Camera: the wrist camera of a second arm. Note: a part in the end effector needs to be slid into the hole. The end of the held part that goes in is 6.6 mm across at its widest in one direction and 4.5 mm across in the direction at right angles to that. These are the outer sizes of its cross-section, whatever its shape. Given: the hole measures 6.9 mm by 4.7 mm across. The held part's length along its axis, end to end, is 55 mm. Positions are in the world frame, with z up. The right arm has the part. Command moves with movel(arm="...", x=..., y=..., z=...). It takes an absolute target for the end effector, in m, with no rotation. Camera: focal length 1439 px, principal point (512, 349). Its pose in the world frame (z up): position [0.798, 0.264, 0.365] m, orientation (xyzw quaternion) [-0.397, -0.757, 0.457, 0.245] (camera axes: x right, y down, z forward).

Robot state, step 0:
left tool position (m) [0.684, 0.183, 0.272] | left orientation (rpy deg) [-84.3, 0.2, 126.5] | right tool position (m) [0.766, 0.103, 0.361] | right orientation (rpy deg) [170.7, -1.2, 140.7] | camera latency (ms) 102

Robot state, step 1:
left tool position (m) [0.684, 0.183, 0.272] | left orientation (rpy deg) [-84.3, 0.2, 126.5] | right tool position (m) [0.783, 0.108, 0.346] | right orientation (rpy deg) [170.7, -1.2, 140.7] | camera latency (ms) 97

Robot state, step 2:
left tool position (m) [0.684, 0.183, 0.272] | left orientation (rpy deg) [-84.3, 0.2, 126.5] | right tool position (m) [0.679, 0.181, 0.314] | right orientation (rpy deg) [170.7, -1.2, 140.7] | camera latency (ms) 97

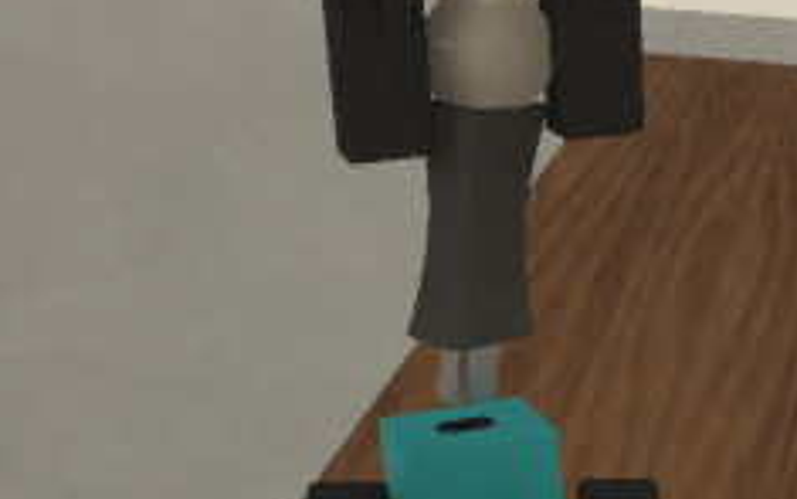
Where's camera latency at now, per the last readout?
97 ms
